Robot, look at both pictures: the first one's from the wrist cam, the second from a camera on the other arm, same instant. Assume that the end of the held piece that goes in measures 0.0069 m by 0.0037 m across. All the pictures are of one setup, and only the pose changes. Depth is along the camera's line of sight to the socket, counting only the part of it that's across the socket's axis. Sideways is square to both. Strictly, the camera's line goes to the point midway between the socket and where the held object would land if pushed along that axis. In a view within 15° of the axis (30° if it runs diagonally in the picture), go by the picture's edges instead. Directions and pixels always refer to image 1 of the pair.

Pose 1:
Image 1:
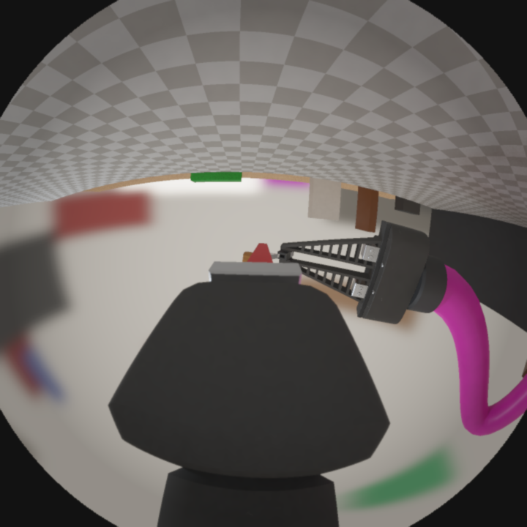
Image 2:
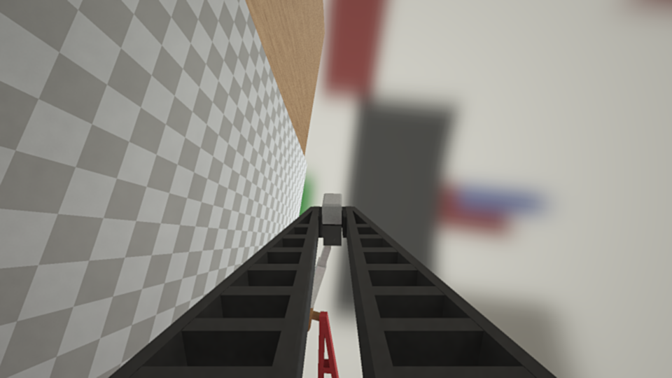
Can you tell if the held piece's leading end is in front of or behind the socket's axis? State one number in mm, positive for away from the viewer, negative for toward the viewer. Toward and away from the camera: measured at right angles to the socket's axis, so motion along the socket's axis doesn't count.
1
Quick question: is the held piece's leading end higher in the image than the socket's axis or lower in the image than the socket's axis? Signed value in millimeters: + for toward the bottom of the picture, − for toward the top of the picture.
-4
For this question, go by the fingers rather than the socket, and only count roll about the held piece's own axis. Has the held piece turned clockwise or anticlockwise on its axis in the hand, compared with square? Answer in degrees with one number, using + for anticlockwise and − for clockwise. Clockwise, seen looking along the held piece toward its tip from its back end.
-2

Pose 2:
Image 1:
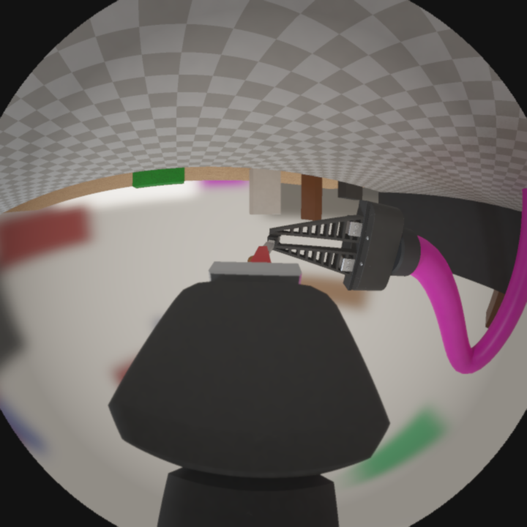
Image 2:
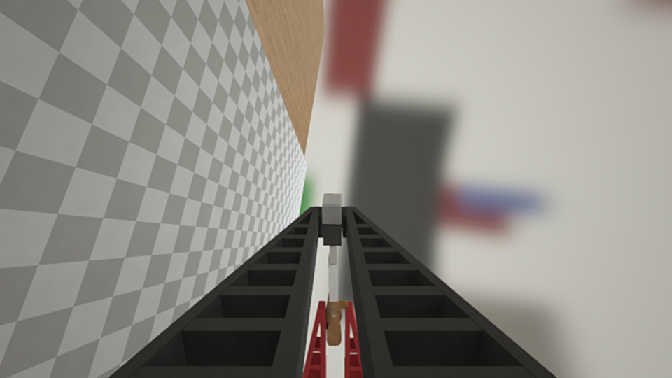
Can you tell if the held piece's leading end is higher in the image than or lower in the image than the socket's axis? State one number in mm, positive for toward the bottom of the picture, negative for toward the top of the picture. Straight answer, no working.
0
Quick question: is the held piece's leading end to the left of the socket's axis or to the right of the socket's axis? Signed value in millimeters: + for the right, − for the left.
0

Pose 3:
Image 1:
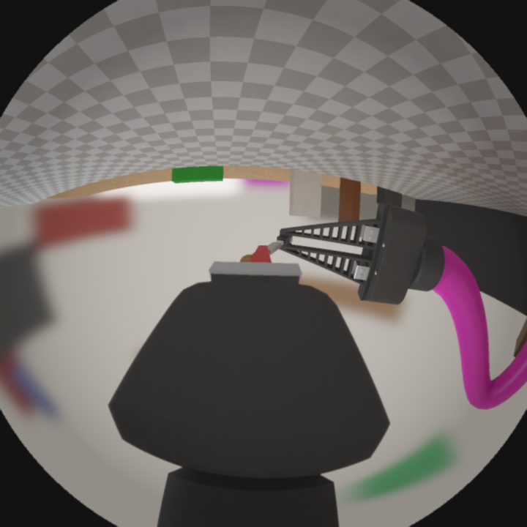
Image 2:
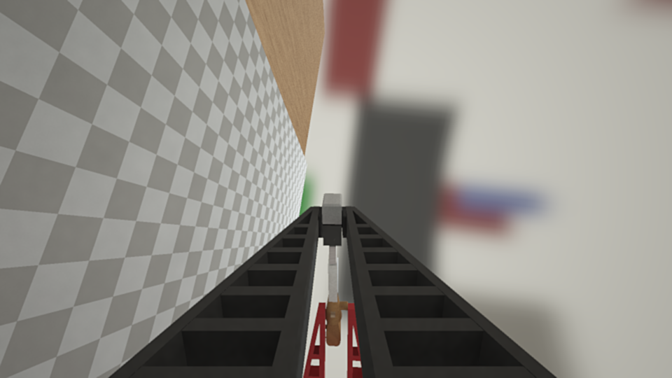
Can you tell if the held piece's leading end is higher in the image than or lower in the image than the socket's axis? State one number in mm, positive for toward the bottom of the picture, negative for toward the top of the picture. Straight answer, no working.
0
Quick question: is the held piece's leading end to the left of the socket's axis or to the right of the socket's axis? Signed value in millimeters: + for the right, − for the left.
0
